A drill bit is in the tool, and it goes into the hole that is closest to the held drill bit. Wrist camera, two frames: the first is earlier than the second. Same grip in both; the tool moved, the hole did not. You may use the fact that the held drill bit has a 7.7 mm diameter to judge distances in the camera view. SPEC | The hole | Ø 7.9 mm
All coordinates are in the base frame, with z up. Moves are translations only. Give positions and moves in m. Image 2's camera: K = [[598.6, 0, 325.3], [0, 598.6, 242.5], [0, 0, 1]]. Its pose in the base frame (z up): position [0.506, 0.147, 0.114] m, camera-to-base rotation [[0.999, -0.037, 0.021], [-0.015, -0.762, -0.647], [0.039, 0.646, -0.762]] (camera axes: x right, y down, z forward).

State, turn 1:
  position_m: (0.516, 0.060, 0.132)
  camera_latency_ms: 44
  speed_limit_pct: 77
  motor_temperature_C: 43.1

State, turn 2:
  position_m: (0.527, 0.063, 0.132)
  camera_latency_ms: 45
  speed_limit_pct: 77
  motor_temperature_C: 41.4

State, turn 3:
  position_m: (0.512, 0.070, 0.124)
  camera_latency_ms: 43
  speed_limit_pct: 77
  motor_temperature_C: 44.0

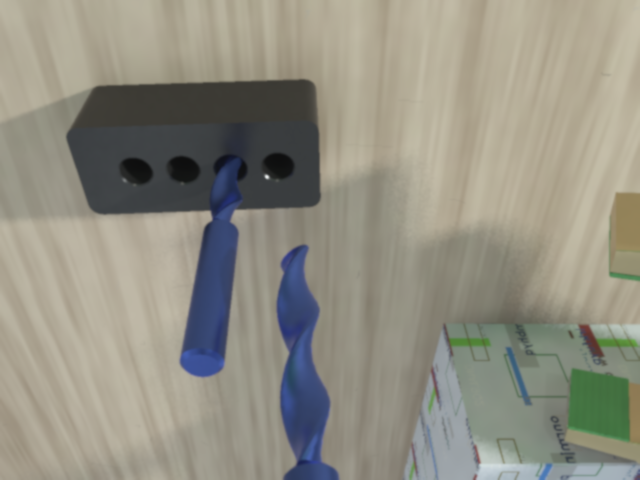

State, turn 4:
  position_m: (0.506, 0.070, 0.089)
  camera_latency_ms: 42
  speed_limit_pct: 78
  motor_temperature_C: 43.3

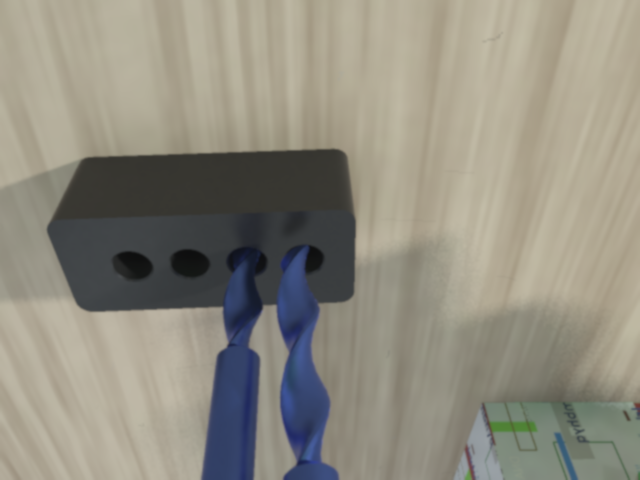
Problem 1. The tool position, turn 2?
(0.527, 0.063, 0.132)
